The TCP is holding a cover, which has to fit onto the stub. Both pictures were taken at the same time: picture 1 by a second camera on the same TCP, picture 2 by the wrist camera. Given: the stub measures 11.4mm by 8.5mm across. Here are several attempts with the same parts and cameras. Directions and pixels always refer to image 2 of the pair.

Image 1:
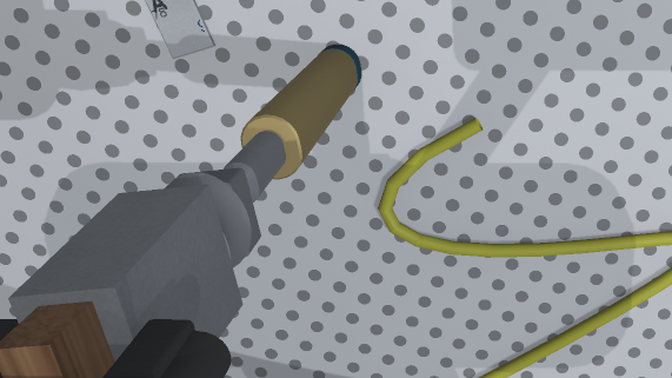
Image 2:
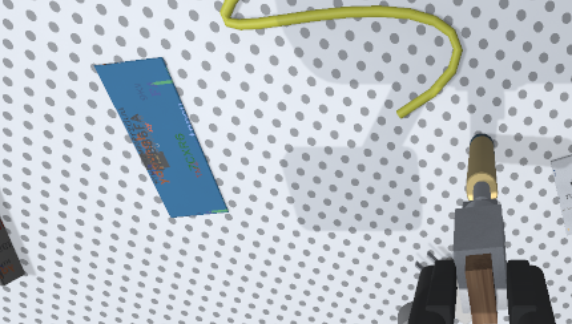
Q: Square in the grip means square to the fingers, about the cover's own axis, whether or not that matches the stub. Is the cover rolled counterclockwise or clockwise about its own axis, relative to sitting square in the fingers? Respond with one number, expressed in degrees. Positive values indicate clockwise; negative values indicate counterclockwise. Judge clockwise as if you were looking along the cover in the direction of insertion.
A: -6

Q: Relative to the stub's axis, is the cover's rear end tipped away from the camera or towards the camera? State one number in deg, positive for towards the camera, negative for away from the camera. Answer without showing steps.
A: 0

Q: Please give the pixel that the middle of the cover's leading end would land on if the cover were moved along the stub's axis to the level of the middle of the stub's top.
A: (481, 209)

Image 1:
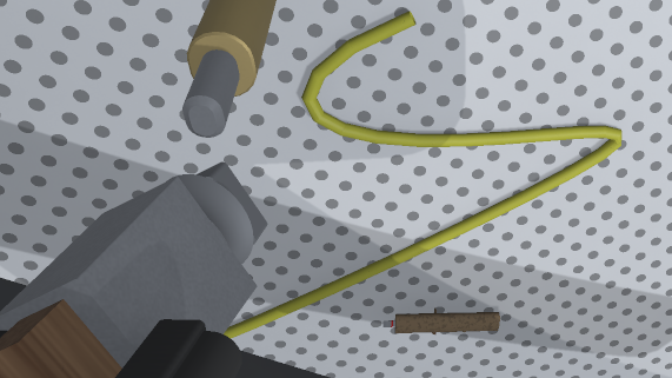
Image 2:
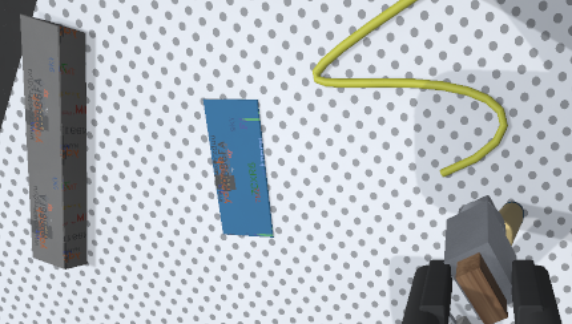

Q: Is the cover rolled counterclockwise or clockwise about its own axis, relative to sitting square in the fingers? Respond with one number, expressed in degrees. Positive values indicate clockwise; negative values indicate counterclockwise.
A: -27

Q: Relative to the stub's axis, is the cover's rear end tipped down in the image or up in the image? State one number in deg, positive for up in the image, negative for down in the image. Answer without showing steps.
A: -14

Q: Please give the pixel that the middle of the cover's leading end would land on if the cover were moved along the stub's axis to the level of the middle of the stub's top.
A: (486, 214)

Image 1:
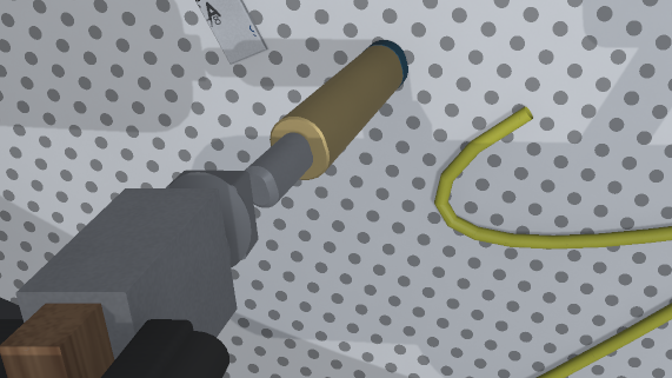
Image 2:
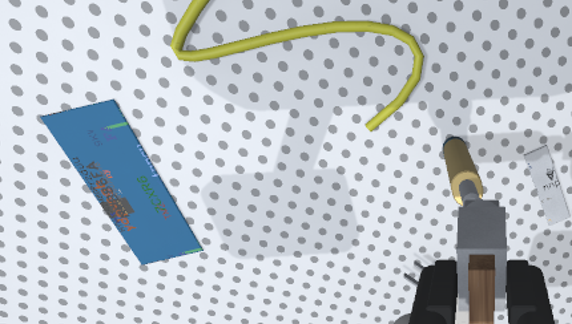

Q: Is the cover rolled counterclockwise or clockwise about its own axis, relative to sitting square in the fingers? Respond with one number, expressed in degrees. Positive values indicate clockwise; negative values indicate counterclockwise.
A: 0

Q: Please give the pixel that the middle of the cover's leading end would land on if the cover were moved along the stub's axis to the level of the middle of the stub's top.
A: (478, 209)

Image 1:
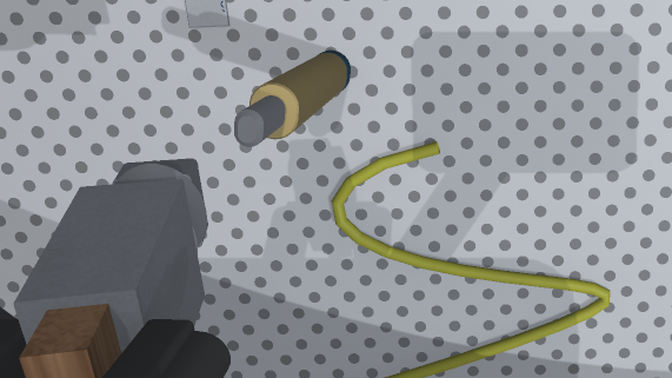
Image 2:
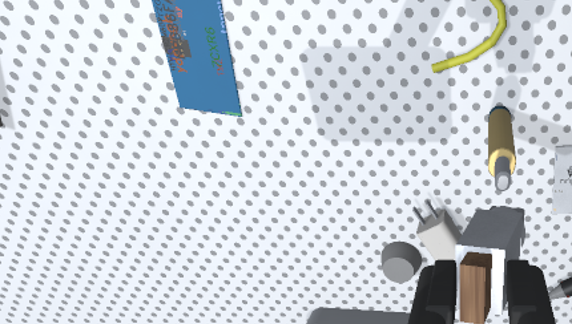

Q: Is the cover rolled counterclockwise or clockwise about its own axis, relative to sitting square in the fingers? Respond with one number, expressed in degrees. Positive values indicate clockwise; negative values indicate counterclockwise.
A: 1

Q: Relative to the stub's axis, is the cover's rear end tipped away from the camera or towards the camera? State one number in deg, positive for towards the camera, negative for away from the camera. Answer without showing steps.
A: 11

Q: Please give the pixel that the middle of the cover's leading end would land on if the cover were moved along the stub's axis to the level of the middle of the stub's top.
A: (503, 177)

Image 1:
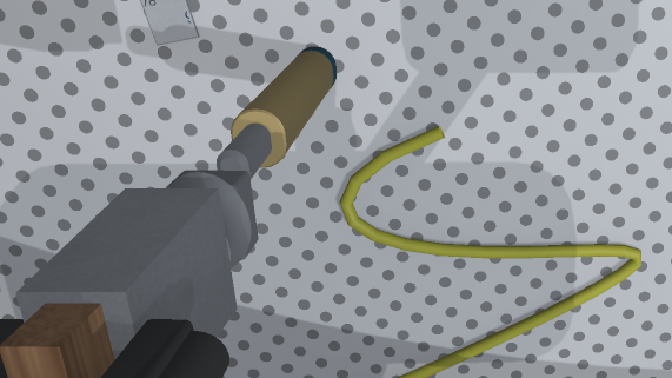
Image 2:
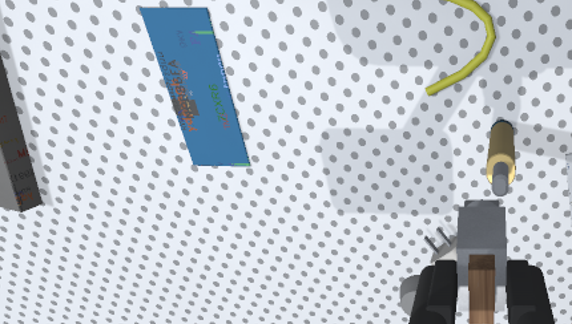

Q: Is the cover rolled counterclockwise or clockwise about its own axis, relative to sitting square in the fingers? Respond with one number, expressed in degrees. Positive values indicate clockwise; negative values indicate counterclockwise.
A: 0

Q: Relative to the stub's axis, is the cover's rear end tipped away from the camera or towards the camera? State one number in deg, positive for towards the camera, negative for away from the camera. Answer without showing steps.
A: 1

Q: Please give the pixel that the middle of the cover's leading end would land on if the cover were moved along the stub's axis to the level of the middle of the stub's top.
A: (484, 194)

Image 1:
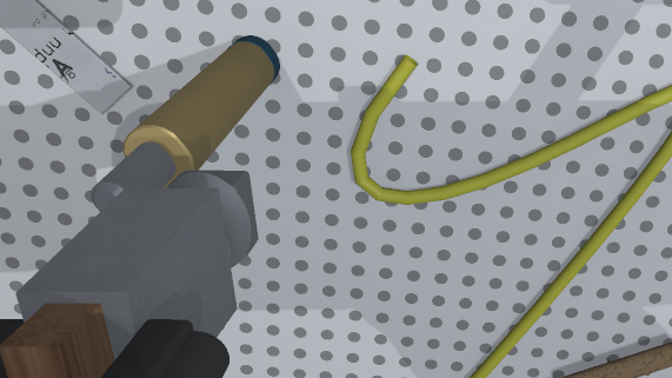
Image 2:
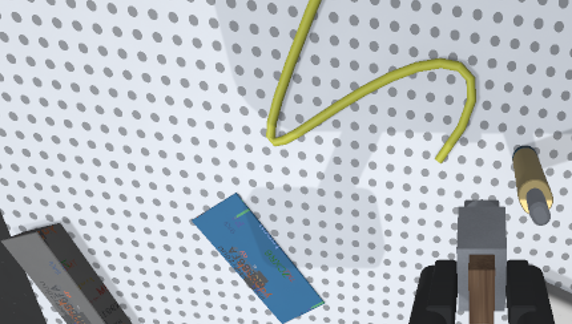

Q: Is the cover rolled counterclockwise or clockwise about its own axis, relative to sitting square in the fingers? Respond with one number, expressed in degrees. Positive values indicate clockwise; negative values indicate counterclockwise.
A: 0

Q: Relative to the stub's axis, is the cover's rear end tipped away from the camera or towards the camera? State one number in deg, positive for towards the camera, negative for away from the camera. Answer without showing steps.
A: -3

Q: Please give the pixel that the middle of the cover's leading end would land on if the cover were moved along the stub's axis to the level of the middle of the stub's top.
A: (481, 216)
